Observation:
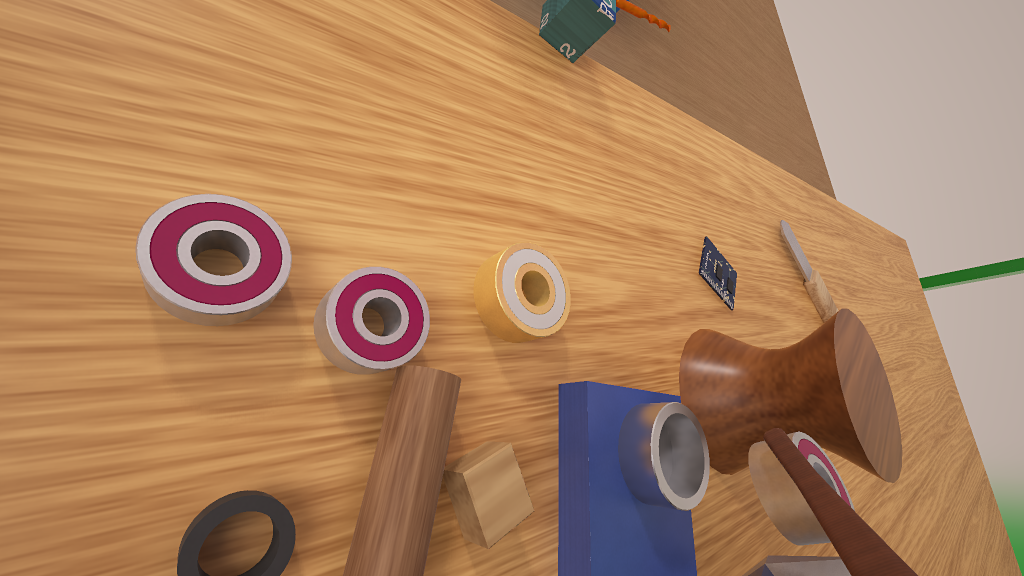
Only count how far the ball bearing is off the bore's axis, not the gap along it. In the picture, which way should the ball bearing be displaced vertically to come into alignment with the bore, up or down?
Up
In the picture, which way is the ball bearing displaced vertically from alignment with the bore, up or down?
Down
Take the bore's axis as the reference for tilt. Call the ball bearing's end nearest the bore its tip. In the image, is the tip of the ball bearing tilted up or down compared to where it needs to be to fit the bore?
down
